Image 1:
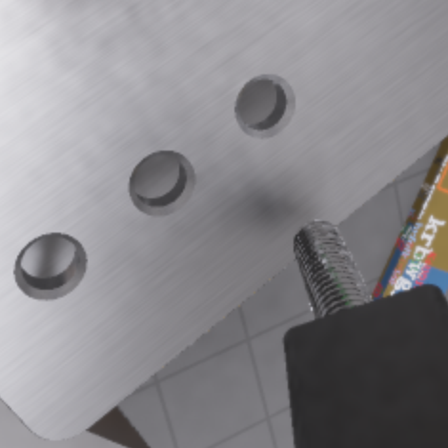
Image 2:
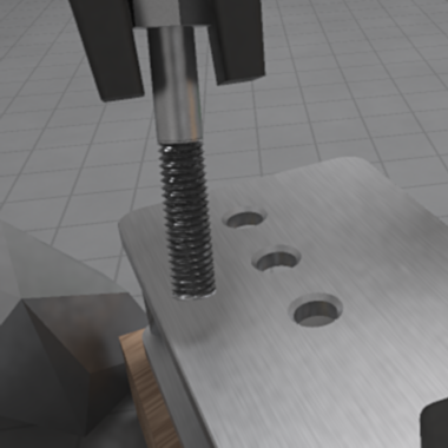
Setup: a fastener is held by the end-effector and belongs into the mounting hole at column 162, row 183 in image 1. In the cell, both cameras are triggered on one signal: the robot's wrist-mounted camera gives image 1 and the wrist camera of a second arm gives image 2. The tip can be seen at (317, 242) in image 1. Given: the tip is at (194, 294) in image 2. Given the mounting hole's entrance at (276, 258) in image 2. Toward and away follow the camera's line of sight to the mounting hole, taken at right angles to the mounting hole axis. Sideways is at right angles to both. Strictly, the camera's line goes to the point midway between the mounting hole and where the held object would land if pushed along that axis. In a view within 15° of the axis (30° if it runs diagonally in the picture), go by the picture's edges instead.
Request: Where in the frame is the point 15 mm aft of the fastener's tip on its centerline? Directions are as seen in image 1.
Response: (334, 285)

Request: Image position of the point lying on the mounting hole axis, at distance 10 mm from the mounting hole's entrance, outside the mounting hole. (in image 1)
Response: (178, 203)

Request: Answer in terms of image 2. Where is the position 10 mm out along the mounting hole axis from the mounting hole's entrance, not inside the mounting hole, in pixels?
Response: (272, 225)

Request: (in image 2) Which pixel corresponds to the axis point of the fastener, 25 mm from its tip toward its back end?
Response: (184, 183)

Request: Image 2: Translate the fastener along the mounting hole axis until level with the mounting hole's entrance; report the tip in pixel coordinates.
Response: (199, 327)

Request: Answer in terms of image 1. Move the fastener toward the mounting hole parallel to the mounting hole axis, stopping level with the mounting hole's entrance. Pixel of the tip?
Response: (295, 222)

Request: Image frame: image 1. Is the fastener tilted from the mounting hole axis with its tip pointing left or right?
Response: Right

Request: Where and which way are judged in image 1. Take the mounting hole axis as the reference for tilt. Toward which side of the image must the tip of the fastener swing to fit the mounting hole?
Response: Left

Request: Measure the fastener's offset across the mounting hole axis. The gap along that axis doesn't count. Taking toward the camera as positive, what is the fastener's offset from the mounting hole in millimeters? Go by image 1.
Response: -28 mm

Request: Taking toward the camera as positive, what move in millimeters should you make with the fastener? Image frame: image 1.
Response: 28 mm

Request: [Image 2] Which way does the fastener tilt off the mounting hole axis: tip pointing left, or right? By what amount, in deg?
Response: 3° left

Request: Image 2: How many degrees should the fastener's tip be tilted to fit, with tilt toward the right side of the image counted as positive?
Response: 3°
